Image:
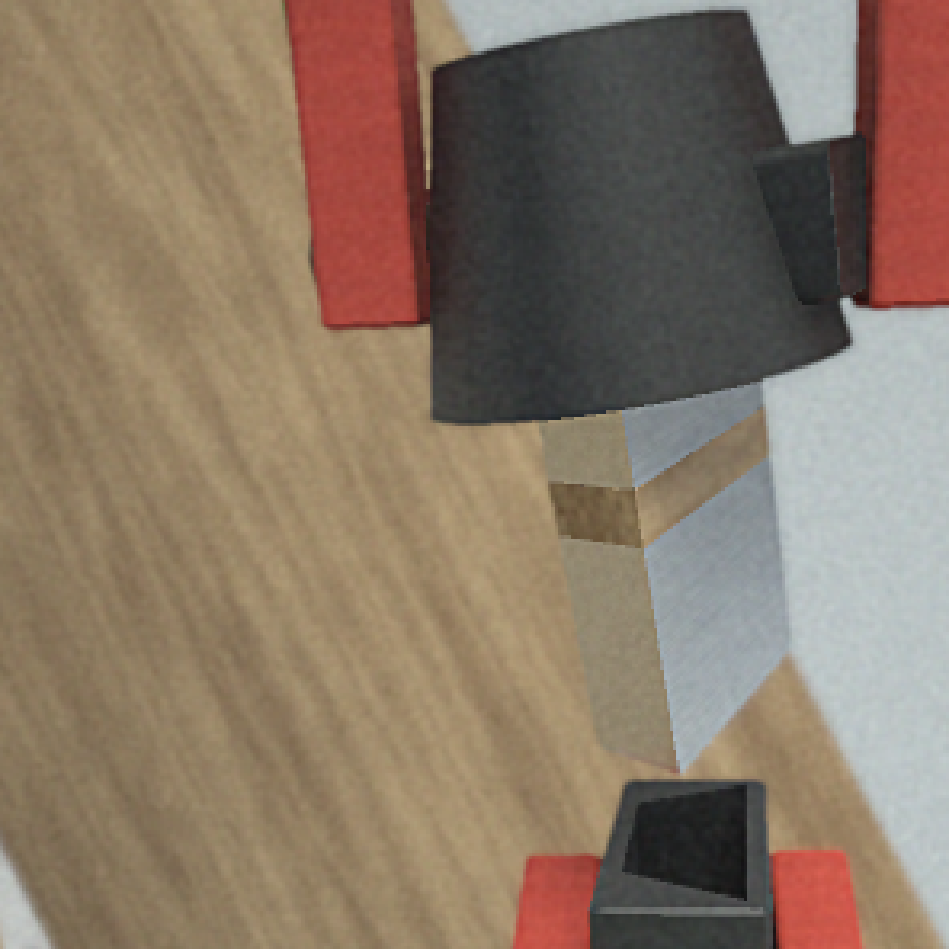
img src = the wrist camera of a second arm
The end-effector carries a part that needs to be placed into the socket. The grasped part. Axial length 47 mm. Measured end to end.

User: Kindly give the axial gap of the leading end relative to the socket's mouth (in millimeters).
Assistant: 9 mm
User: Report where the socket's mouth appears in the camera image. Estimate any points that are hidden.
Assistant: (688, 835)
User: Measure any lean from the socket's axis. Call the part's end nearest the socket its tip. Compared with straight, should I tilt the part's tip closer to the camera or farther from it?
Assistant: Closer to the camera.
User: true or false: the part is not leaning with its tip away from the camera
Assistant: false
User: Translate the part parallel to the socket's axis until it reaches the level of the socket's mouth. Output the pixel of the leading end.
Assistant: (690, 820)
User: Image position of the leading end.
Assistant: (690, 709)
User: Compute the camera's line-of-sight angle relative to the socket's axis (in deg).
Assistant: 71.7°
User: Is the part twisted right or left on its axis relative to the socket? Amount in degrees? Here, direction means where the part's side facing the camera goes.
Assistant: Left, 18.5°
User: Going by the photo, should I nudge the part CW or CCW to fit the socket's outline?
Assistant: Nudge it 18.5° CCW.
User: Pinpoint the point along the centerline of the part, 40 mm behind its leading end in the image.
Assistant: (607, 163)
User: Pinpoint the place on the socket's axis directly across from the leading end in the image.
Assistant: (687, 721)
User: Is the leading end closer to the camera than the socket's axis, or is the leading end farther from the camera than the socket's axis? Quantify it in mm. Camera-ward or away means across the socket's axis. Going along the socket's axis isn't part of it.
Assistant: Farther, 4 mm
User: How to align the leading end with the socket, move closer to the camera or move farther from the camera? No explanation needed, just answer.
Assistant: Closer
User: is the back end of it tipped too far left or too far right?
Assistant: left
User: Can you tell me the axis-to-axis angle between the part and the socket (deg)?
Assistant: 9.8°
